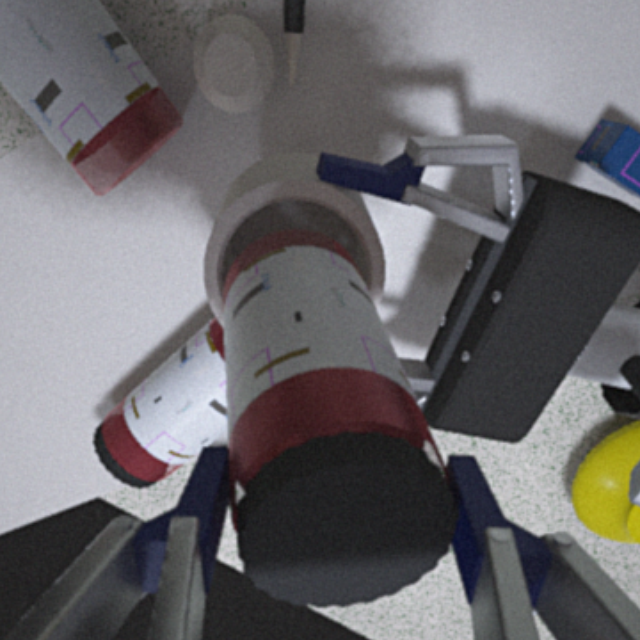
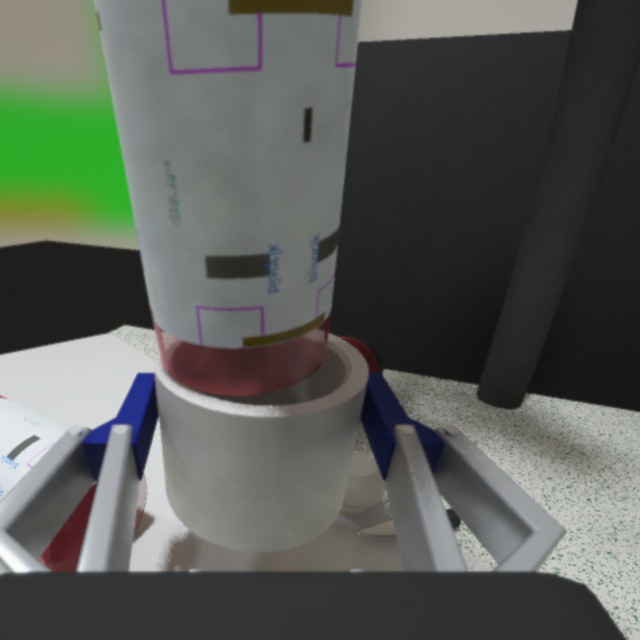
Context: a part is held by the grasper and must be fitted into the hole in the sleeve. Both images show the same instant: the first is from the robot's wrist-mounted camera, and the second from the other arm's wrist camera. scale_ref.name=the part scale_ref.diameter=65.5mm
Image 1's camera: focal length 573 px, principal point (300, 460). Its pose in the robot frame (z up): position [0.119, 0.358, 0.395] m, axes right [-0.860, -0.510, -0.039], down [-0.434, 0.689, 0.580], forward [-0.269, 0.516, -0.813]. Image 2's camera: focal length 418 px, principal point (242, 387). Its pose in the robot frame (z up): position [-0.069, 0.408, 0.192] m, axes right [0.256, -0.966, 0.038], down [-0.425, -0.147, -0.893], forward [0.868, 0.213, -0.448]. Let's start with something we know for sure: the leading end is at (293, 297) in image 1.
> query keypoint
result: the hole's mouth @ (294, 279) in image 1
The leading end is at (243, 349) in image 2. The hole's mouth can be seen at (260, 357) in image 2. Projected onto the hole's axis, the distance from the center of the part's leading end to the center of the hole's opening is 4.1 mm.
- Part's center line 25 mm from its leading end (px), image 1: (299, 324)
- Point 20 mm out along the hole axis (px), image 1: (295, 295)
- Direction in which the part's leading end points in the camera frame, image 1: [-0.11, -0.67, 0.73]
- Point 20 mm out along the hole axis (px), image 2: (263, 310)
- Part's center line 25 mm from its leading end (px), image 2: (240, 290)
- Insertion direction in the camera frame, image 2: [-0.02, 0.86, 0.50]
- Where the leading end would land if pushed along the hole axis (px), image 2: (242, 358)
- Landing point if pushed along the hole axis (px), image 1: (293, 294)
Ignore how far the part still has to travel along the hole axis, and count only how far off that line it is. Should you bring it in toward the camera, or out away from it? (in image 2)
Out away from it
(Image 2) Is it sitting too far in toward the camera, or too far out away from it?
Too far in toward the camera
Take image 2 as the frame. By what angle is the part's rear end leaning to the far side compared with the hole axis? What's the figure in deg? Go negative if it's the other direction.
-7
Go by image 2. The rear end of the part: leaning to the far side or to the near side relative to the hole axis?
Near side
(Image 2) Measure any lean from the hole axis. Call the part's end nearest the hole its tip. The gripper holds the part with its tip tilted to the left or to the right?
The tip is tilted to the right.
